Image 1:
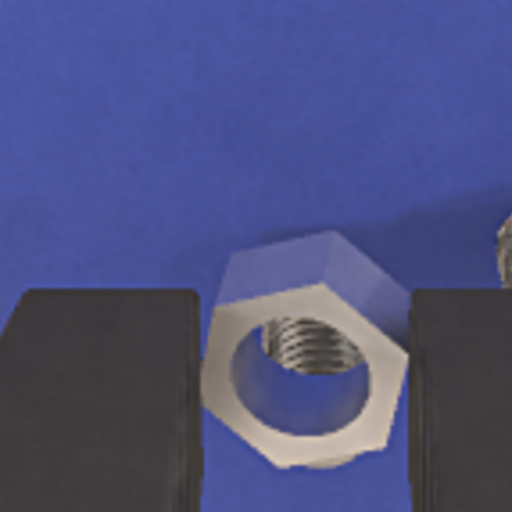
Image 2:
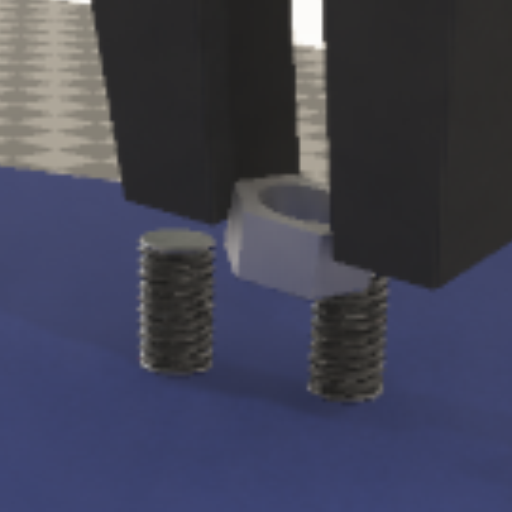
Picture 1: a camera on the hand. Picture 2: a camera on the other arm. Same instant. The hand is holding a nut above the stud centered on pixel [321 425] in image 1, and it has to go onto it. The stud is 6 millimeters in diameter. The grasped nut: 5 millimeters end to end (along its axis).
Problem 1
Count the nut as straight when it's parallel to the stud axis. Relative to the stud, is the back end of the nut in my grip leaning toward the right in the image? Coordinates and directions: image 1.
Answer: No

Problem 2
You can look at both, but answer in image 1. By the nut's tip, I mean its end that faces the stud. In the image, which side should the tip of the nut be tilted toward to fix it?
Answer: Left

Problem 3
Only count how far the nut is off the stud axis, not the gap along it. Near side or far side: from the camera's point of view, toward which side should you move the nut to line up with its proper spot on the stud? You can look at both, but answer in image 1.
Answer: Far side

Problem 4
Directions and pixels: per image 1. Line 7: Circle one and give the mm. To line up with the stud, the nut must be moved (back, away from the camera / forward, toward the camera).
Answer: Back, away from the camera, 7.4 mm

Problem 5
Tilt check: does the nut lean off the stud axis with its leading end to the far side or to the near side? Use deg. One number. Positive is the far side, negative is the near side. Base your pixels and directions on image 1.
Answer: 1
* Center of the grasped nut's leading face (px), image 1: [314, 318]
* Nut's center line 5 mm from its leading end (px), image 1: [300, 376]
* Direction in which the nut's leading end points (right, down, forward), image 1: [0.16, -0.38, 0.91]
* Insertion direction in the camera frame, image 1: [-0.01, -0.39, 0.92]
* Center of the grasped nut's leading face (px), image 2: [295, 270]
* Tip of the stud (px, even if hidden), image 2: [351, 262]
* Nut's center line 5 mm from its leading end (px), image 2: [306, 204]
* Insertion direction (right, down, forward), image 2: [-0.05, 0.89, 0.44]
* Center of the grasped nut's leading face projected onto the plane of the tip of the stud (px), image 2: [294, 283]
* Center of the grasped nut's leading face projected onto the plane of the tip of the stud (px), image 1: [313, 307]

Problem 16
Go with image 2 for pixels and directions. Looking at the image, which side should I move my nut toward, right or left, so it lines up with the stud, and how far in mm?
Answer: Right, 4.1 mm

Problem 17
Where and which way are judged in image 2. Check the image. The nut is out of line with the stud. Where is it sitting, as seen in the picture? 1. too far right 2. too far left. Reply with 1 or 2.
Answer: 2
